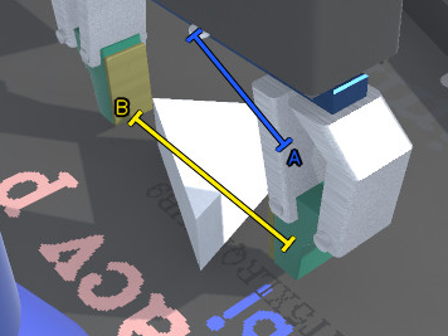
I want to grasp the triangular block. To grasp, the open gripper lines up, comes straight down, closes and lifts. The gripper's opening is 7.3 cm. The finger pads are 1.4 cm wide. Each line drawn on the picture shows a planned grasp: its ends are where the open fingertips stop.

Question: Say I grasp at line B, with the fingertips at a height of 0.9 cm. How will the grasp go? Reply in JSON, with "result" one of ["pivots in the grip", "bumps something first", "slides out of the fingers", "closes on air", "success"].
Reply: {"result": "success"}
